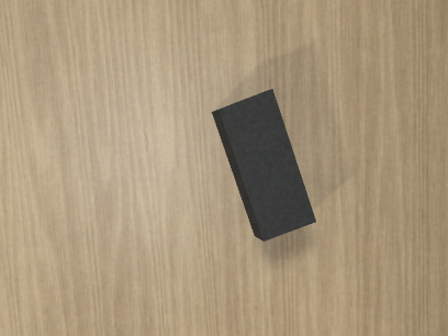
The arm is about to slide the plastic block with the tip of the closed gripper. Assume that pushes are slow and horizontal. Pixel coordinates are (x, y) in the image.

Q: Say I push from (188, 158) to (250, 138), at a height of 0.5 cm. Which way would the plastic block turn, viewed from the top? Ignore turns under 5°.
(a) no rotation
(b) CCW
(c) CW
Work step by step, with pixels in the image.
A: In the image, it goes mostly right.
The center of mass is at (263, 166).
The push's line passes above the center of mass.
Pushing right, above the center of mass, turns it clockwise.
Answer: c
